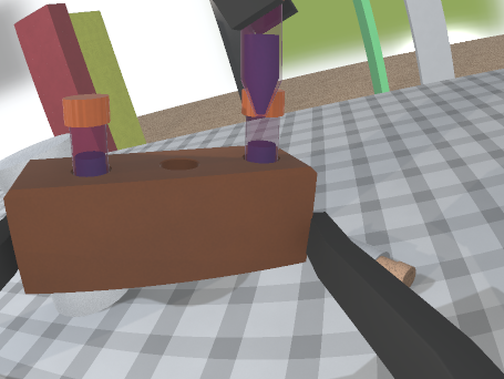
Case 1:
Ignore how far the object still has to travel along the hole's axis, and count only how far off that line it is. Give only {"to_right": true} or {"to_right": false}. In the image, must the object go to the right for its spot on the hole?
{"to_right": false}
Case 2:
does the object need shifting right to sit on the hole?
no
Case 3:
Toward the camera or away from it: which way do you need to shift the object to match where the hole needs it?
Away
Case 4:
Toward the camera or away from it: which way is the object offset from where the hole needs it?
Toward
